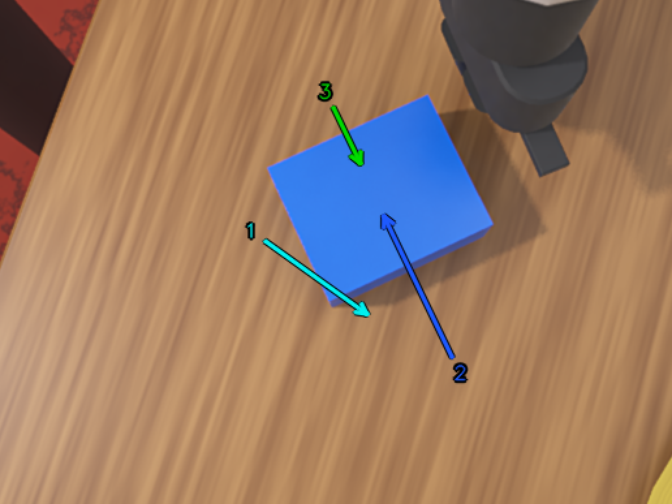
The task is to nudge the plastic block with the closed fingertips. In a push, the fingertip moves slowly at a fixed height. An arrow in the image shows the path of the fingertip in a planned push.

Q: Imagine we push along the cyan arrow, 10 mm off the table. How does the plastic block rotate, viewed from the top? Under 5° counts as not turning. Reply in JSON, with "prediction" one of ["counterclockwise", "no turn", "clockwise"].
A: {"prediction": "counterclockwise"}
